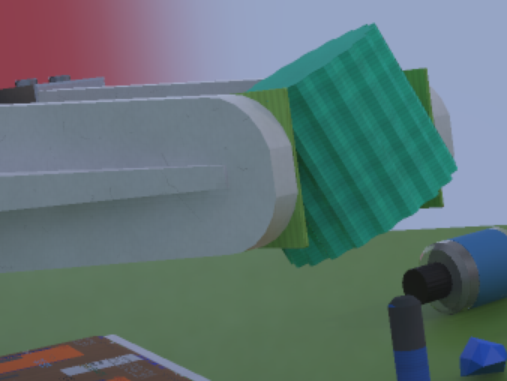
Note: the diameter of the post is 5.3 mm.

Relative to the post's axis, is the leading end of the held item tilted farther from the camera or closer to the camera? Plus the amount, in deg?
farther, 8°

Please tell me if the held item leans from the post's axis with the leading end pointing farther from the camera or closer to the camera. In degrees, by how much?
farther, 8°

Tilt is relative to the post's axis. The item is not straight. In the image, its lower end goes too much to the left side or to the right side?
right

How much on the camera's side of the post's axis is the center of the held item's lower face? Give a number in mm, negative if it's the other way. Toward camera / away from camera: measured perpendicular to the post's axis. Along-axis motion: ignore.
16.8

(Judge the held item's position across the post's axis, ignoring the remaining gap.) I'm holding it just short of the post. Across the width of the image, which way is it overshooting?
To the left.

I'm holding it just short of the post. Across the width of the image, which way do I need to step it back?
To the right.
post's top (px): (403, 297)
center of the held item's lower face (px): (373, 212)
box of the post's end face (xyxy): [393, 295, 412, 299]
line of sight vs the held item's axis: 77°
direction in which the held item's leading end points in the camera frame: [0.50, 0.83, 0.26]
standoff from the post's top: 16.0 mm
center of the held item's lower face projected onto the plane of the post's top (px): (387, 321)
